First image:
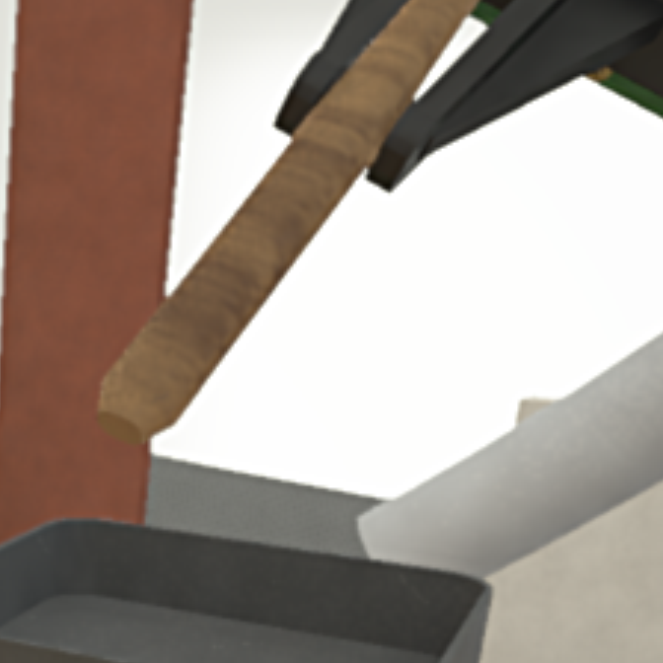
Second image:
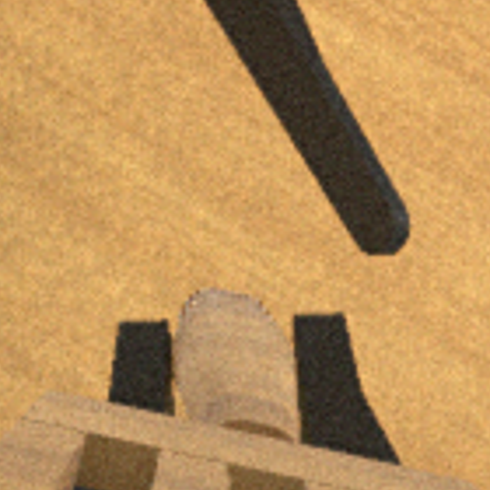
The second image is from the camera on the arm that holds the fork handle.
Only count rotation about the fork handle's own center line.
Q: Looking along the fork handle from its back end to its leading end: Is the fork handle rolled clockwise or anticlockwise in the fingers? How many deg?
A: clockwise, 14.4 deg
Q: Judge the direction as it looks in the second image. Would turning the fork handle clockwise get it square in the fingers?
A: no
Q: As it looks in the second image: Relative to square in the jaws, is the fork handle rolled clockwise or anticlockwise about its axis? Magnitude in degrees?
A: clockwise, 14.4 deg
